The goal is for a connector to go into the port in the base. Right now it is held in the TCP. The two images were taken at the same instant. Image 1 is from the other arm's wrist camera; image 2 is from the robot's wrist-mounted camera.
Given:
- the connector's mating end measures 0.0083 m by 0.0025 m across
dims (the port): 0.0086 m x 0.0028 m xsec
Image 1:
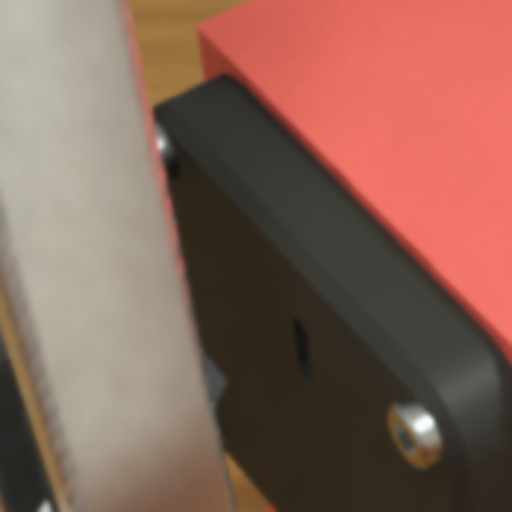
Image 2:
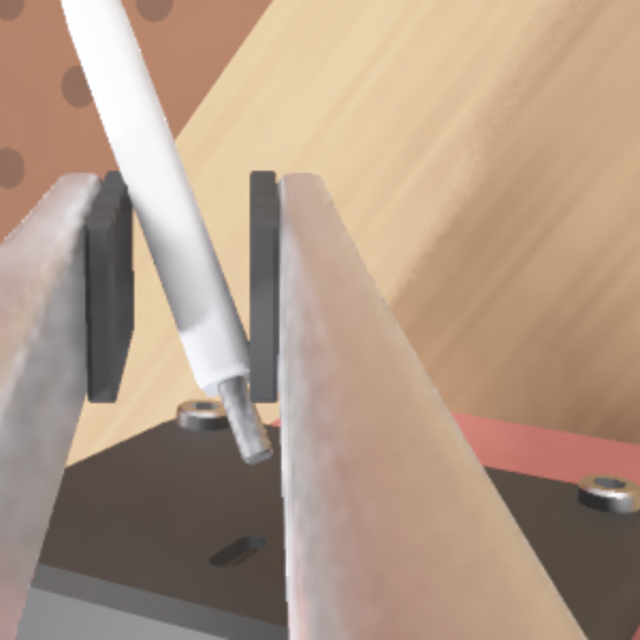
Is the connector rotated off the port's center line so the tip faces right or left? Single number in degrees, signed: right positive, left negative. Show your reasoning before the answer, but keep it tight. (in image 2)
Tip at (259, 458)
30 mm back along its center line: (145, 148)
If it were straight, that would be at (277, 115)
The difference has a component of 135.0 px left
At about 11.25 px/mm, that's 135.0 / 11.25 = 12.0 mm
Its rear end leans asin(12.0 / 30) = 24° that way, so its tip points right
Answer: 24
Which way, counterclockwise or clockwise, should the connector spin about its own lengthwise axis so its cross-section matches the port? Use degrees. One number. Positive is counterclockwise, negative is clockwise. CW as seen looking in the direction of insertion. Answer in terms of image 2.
-27
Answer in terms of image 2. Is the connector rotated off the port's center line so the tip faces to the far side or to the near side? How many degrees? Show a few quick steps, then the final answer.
If it were straight, the connector would be seen about 73° from end-on
It's seen about 94° from end-on
Its rear end leans 94 - 73 = 21° to the far side, so its tip points to the near side
Answer: near side, 21 degrees
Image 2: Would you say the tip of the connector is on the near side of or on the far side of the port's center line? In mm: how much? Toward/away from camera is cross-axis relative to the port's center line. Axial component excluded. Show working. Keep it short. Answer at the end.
Image 2: tip at (259, 458), port at (238, 551)
Image 1: tip at (200, 358), port at (303, 350)
Let g be the gap along the axis, d the offset away from image 2's camera, and s the offset to the right in image 2
s ≈ 1.4 mm
In image 2 it looks 7.8 mm out along the axis: 0.94 g + 0.35 d = 7.8
In image 1 it looks -4.1 mm across the axis (down is positive): 0.9 d - 0.43 s = -4.1
Solving: g = 9.7 mm, d = -3.9 mm
Answer: near side, 3.9 mm
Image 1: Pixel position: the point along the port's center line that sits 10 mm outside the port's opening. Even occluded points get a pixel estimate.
(217, 395)
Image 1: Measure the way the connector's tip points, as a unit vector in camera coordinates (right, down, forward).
[0.40, -0.77, 0.50]
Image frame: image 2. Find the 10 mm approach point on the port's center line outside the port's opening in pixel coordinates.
(244, 442)
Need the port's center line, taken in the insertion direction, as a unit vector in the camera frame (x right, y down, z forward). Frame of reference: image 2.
[-0.05, 0.99, 0.09]
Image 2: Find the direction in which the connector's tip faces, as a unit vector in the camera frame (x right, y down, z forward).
[0.35, 0.90, -0.26]
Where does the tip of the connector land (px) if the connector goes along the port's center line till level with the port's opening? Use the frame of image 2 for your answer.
(253, 567)
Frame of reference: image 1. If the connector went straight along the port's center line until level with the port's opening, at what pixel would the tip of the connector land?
(285, 314)
